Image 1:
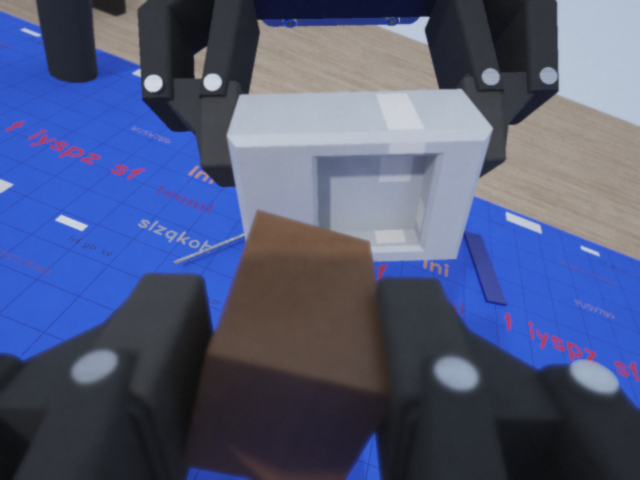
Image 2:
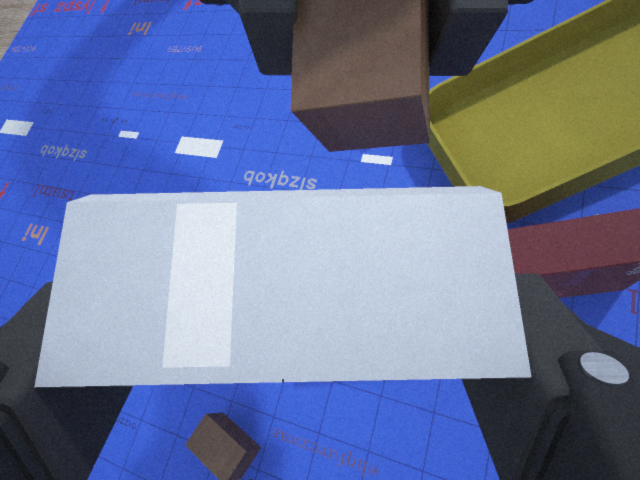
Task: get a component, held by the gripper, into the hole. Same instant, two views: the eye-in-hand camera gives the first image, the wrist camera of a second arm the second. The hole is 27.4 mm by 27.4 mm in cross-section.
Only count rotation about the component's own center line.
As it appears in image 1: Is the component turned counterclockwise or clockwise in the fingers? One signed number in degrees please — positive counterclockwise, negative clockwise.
-17
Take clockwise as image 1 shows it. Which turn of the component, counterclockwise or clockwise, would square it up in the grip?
counterclockwise
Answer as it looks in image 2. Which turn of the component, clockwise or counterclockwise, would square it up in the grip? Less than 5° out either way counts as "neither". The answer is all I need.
clockwise
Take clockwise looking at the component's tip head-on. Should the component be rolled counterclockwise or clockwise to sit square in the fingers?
clockwise
